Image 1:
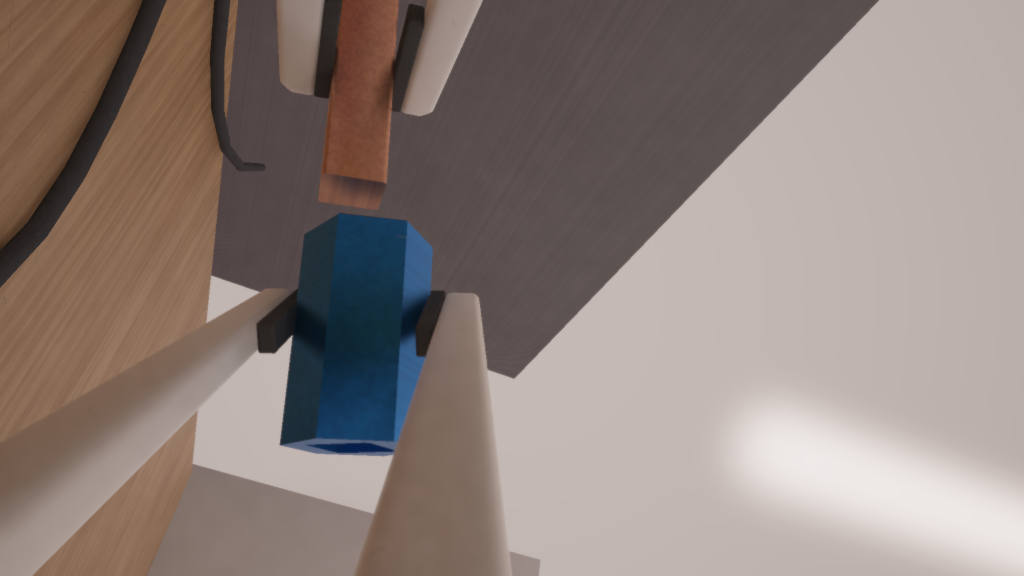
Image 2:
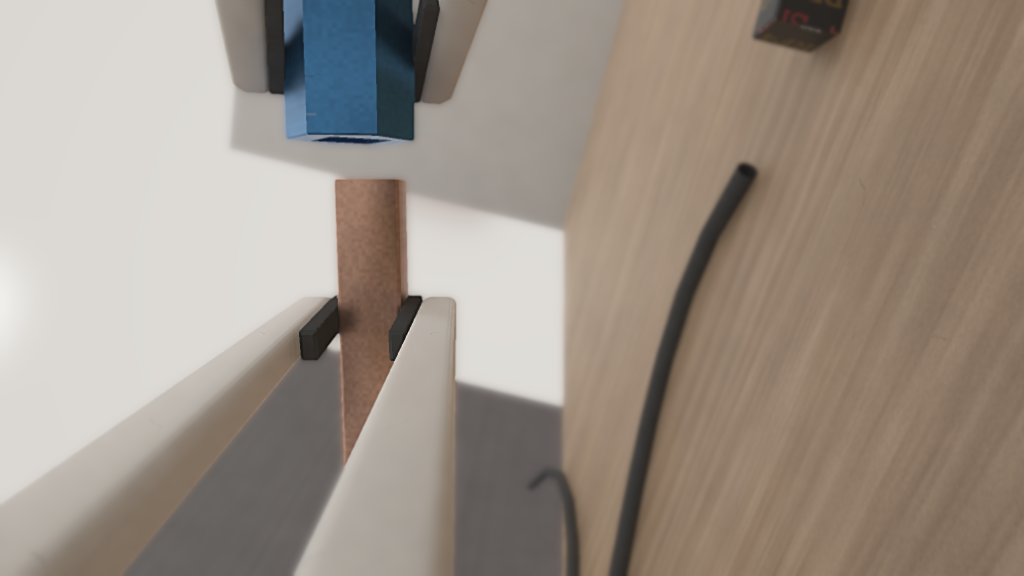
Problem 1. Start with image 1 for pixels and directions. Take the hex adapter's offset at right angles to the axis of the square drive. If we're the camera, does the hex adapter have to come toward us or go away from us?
toward us
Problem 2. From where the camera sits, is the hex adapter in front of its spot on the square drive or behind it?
behind
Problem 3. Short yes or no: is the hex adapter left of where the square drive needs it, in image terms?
No
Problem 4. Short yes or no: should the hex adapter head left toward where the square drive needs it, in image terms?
Yes
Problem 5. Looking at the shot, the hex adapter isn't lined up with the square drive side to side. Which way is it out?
Right
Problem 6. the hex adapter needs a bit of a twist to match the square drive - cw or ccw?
cw
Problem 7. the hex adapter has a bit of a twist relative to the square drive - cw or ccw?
ccw
